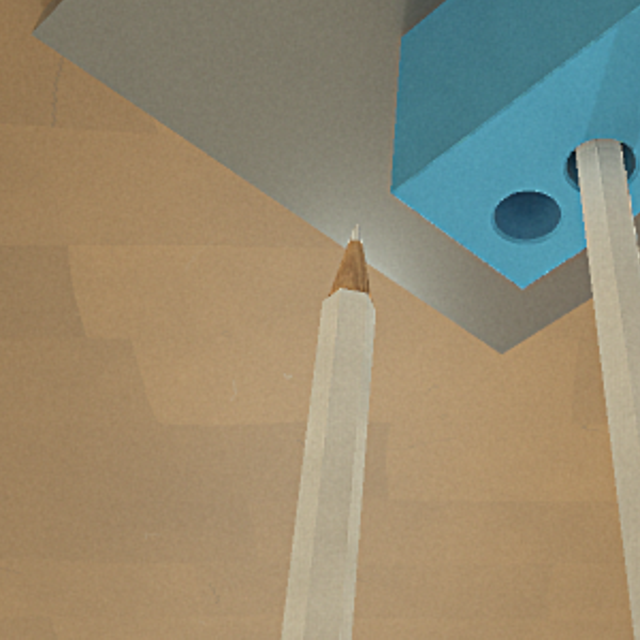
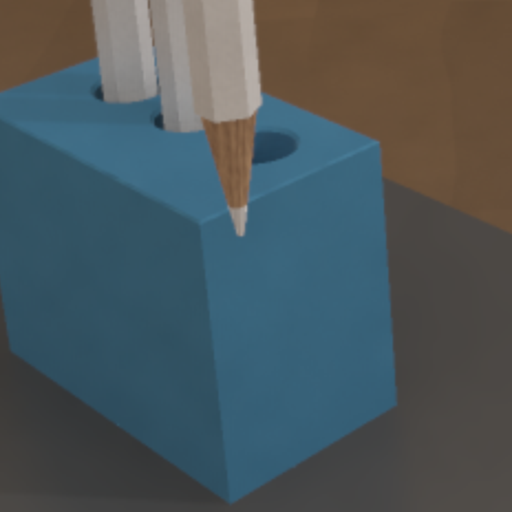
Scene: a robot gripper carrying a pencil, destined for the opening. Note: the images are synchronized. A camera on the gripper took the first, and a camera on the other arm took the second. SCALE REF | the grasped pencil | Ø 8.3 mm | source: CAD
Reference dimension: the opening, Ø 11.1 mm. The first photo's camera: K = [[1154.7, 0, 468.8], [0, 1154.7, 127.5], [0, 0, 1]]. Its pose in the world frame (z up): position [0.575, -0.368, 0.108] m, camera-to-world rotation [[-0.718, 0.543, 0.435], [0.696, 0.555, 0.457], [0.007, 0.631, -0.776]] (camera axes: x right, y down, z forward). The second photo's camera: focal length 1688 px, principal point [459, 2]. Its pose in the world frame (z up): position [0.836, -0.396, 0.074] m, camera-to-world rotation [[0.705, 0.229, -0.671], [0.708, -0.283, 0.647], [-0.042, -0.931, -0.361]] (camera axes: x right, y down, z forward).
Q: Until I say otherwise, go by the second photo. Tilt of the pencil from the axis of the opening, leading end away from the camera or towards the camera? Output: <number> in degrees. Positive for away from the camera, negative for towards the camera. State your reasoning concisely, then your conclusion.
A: Leading end at [240, 234]
30 mm back along its center line: [218, 14]
If it were straight, that would be at [218, 14]
The difference has a component of 0.0 px away from the camera
At about 2.99 px/mm, that's 0.0 / 2.99 = 0.0 mm
Its rear end leans asin(0.0 / 30) = 0° that way
=> 0
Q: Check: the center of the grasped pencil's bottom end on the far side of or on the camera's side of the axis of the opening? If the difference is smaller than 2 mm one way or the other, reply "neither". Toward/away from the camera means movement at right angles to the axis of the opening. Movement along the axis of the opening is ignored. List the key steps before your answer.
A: The second photo: leading end at [240, 234], opening at [257, 144]
The first photo: leading end at [357, 226], opening at [527, 218]
Let g be the gap along the axis, d the offset away from the second photo's camera, and s the offset to the right in the second photo
s ≈ -3.4 mm
In the second photo it looks -11.1 mm out along the axis: 0.9 g + 0.43 d = -11.1
In the first photo it looks -28.0 mm across the axis (right is positive): 1.0 d + 0.06 s = -28.0
Solving: g = 0.9 mm, d = -27.8 mm
=> camera's side
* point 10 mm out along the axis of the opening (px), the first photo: [530, 261]
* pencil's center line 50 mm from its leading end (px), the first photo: [330, 493]
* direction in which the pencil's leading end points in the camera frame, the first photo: [-0.01, -0.63, 0.78]
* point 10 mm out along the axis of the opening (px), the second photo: [251, 80]
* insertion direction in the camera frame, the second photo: [0.04, 0.93, 0.36]
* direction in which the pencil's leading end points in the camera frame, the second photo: [0.04, 0.93, 0.36]
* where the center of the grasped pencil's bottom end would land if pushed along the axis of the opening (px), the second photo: [241, 241]
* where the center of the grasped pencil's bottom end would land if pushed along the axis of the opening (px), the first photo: [357, 221]
